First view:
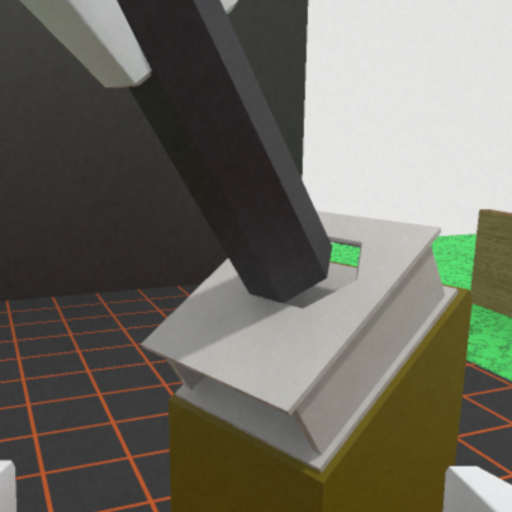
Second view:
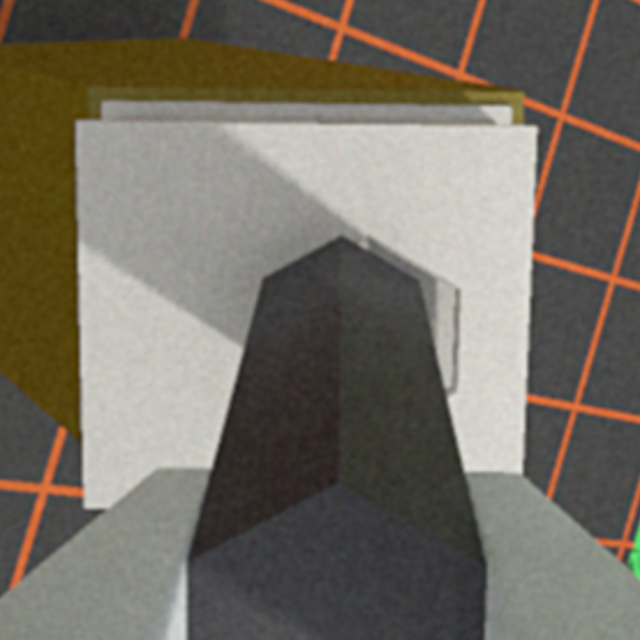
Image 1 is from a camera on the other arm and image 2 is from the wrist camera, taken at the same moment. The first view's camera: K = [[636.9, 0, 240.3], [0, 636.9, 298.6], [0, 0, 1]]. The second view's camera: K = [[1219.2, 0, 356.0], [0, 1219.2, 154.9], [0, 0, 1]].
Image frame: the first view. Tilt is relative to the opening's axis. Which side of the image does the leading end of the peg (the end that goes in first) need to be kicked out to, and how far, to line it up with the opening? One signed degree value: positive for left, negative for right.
2°

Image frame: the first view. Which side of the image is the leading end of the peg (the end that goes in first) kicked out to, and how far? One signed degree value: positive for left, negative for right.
-2°

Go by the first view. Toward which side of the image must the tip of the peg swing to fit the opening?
Left

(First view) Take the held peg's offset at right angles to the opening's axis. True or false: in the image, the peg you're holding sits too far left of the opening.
True

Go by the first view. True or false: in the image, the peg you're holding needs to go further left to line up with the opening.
False

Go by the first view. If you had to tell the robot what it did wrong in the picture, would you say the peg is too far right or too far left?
I'd say it's too far left.
